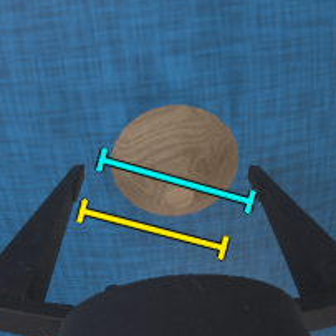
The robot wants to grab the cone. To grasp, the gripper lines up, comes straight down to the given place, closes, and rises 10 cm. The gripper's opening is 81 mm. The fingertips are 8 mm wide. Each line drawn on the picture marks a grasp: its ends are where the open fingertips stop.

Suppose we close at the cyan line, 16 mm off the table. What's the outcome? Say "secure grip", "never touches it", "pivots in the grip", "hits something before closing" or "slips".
slips
